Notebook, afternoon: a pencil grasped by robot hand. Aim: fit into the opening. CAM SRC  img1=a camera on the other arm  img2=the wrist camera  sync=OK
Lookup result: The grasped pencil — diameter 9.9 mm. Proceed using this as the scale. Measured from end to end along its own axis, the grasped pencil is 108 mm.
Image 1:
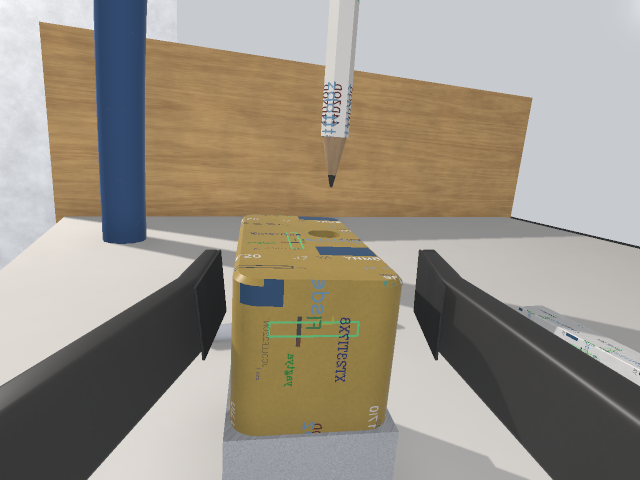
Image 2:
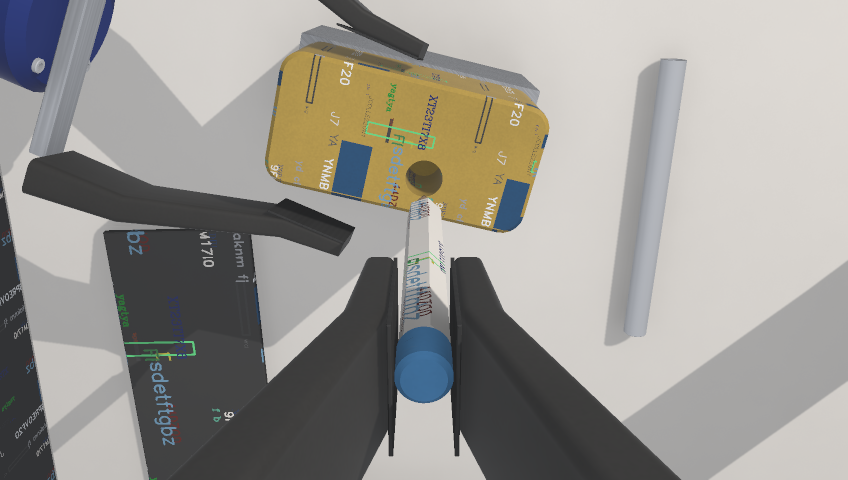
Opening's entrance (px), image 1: [324, 233]
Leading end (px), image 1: [331, 187]
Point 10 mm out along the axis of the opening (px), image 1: [326, 207]
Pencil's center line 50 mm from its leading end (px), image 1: [342, 35]
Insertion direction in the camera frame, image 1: [-0.07, 0.97, 0.23]
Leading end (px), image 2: [424, 196]
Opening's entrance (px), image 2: [424, 178]
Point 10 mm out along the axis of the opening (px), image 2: [424, 186]
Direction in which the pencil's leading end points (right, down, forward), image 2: [0.00, -0.34, 0.94]
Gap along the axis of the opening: 17 mm
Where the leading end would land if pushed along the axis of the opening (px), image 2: [424, 182]
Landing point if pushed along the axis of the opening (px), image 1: [327, 233]
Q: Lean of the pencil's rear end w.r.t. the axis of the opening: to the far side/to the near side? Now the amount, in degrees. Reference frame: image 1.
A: 0°
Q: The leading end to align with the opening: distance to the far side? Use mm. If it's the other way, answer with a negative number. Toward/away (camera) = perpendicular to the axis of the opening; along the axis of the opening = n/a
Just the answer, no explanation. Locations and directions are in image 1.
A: 0
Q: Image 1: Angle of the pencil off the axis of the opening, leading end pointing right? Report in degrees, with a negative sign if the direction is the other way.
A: 0
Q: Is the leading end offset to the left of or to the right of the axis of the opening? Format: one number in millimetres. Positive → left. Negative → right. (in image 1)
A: -1
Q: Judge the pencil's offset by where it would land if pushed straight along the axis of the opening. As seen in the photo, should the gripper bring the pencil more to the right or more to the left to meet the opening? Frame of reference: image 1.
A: It should bring it more to the left.
